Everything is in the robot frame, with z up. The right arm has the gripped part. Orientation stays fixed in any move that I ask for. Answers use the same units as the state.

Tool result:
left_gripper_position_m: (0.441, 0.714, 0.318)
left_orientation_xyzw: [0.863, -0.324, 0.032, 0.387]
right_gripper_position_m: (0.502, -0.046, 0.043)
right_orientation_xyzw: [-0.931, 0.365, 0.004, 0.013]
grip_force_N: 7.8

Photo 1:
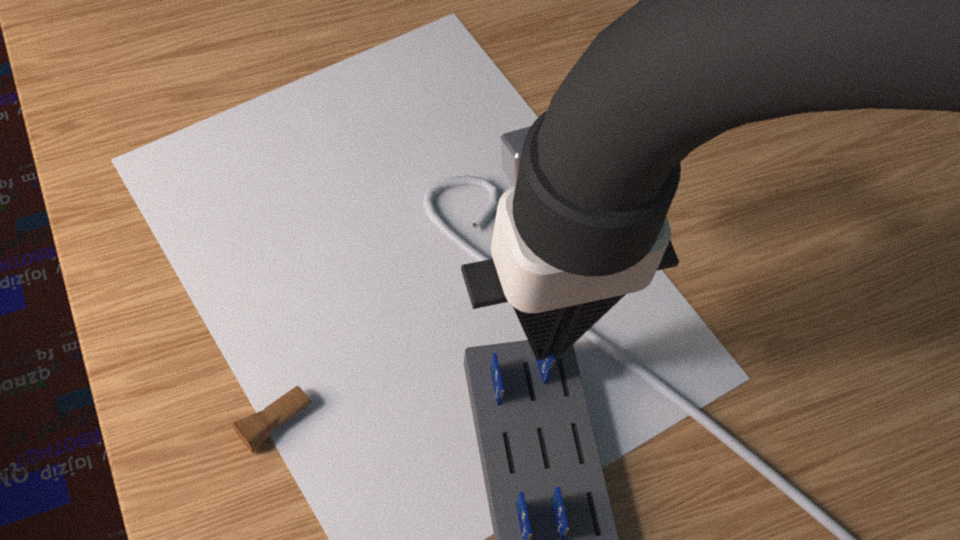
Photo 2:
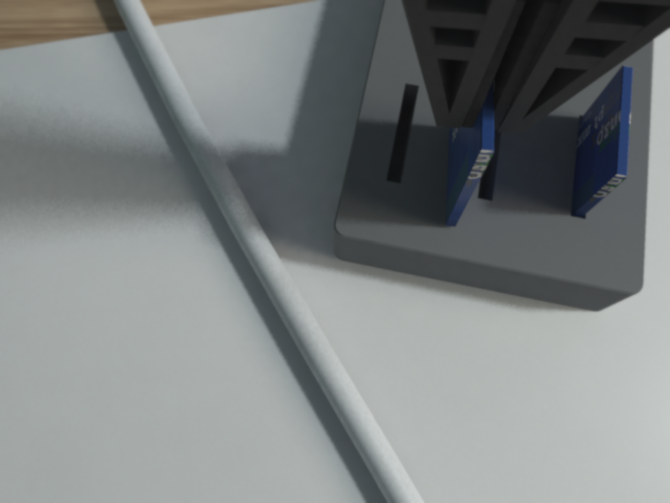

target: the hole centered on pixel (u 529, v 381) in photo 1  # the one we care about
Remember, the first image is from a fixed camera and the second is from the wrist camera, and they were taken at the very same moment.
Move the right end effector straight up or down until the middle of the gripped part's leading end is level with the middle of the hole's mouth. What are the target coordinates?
(0.502, -0.046, 0.043)
